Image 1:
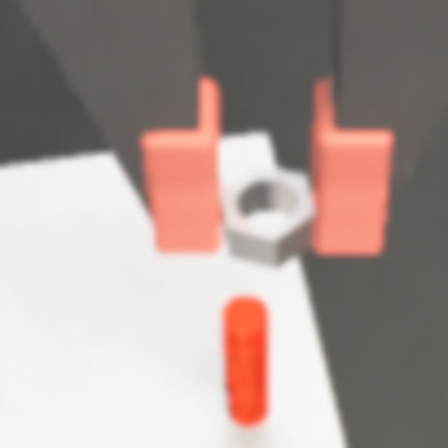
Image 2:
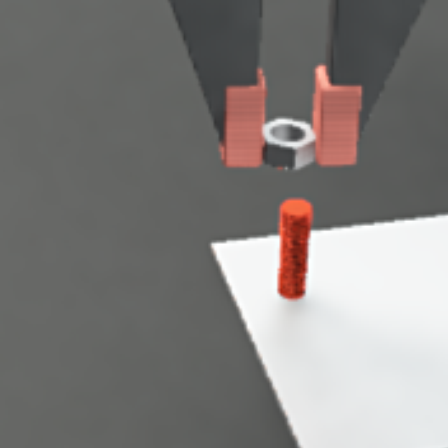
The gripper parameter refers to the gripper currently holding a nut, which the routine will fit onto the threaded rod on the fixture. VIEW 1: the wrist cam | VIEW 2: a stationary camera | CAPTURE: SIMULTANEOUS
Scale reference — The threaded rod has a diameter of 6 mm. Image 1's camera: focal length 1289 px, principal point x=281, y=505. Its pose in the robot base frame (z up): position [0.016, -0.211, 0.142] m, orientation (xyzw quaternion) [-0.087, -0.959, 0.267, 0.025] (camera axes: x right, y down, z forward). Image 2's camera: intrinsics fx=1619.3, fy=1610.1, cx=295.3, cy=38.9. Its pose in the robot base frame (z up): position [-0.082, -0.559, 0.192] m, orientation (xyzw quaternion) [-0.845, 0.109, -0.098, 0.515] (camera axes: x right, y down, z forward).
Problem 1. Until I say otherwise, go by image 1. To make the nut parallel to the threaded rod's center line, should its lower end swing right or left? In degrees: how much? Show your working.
Lower end at x=268, y=234
10 mm back along its center line: x=264, y=167
If it were straight, that would be at x=268, y=168
The difference has a component of 3.8 px left
At about 9.5 px/mm, that's 3.8 / 9.5 = 0.4 mm
Its top leans asin(0.4 / 10) = 2° that way, so its lower end points right
=> 2° left
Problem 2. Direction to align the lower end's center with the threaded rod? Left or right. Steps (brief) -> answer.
Lower end at x=268, y=234, threaded rod at x=245, y=312
Gap along the axis ≈ 12.1 mm
Pushed straight on, it lands at x=269, y=305
Its miss has a component of 24.4 px right
Scale that way ≈ 8.35 px/mm
Offset = 24.4 / 8.35 = 2.9 mm
=> Left
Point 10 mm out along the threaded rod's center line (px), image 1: x=243, y=254
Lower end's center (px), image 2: x=285, y=156
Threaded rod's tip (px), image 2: x=296, y=207
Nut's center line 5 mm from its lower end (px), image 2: x=288, y=133
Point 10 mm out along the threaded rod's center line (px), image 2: x=299, y=162
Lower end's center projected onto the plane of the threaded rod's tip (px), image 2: x=282, y=210
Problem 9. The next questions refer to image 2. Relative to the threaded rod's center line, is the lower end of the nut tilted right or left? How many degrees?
2° left
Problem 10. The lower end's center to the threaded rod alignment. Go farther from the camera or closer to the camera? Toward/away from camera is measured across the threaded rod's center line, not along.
Farther
